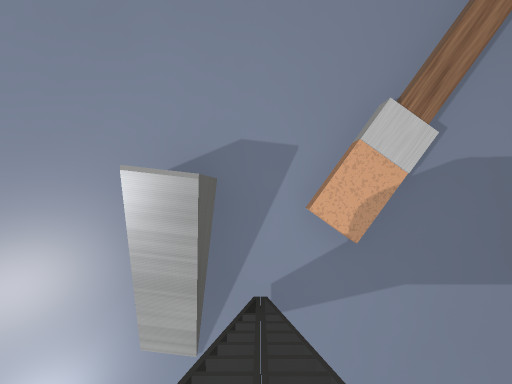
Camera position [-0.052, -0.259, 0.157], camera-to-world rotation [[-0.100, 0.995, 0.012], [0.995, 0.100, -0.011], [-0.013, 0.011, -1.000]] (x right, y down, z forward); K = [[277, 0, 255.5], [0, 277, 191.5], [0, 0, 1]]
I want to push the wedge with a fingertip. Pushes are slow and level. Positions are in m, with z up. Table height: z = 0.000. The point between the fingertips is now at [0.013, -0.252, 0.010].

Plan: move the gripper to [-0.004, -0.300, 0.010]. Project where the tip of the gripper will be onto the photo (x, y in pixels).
[174, 270]

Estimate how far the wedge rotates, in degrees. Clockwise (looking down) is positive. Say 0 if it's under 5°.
24

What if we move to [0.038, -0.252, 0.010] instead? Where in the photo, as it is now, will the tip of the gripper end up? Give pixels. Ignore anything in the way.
[255, 357]

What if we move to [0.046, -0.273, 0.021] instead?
[211, 381]

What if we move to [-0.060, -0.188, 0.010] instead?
[395, 186]

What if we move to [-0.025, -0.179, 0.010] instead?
[404, 254]

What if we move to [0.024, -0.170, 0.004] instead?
[406, 342]

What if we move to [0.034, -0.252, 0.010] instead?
[256, 349]
